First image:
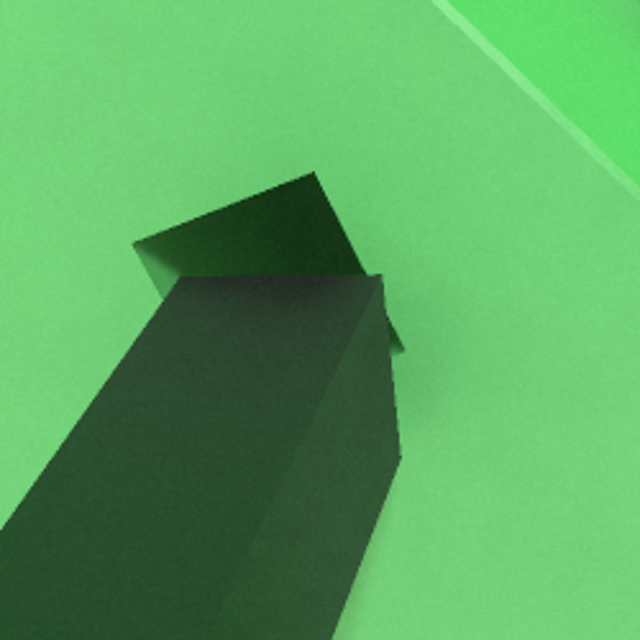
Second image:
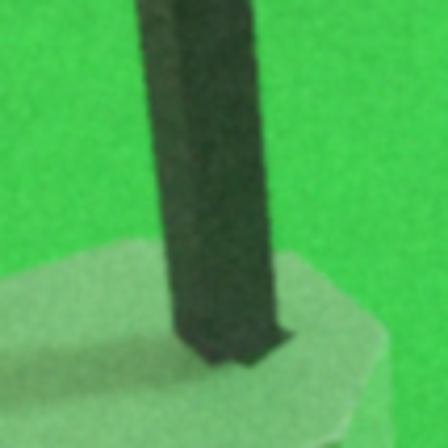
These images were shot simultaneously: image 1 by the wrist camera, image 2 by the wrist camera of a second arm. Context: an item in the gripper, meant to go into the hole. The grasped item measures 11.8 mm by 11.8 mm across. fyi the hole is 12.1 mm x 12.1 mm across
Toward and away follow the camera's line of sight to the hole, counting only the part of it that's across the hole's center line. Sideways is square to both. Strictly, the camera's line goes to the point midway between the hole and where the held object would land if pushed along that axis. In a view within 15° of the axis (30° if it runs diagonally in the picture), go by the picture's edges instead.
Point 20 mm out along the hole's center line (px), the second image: (233, 220)
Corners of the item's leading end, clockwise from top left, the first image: (180, 276), (382, 274), (401, 458), (207, 460)

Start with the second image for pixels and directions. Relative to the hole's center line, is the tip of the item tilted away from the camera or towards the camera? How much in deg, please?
0.0 degrees
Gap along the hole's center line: 2.3 mm
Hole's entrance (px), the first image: (270, 298)

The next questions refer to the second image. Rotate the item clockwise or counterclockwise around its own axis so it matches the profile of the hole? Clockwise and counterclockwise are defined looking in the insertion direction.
Counterclockwise

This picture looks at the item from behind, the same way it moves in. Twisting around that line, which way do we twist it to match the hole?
Counterclockwise.
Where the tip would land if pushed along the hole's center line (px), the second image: (228, 351)
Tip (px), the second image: (226, 338)
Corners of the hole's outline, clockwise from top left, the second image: (188, 346), (238, 310), (300, 333), (250, 369)
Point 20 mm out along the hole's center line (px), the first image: (192, 429)
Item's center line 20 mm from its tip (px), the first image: (218, 510)
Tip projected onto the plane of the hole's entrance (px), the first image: (300, 355)
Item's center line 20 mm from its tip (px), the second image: (214, 217)

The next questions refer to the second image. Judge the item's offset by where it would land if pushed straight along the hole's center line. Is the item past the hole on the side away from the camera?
No
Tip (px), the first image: (293, 369)
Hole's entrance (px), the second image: (244, 339)
